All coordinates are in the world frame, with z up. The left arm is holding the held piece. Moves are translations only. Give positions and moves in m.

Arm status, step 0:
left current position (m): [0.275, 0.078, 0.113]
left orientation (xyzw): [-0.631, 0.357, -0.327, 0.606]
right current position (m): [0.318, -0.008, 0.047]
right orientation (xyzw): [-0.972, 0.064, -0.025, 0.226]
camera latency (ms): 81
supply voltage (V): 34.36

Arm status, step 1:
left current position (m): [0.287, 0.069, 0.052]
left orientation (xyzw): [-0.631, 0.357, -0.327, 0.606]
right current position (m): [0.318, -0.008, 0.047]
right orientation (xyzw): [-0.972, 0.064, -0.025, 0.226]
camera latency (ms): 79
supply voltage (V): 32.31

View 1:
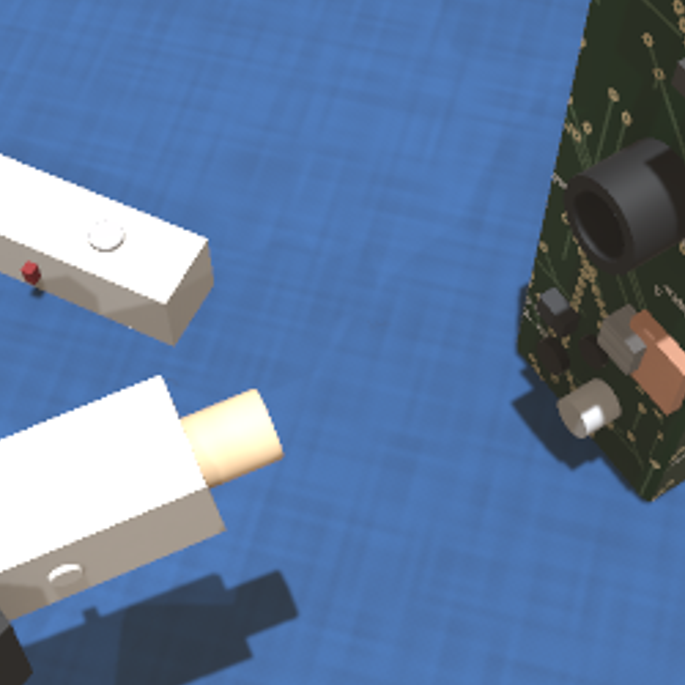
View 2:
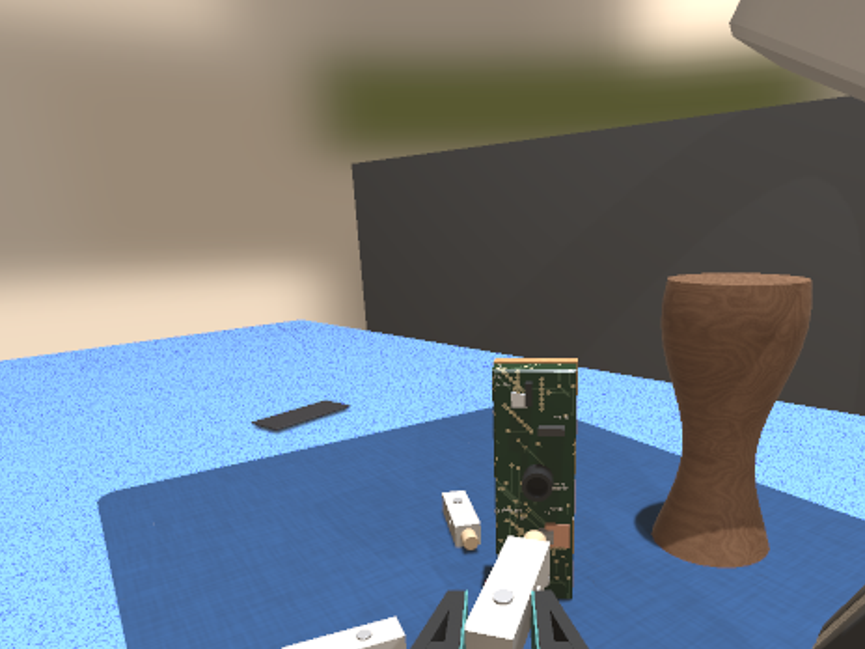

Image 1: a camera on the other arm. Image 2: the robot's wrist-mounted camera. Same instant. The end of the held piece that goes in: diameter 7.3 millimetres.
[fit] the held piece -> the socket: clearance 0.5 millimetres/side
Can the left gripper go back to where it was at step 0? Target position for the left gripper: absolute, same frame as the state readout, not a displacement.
[0.275, 0.078, 0.113]
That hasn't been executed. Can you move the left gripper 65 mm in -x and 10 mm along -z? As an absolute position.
[0.222, 0.069, 0.042]
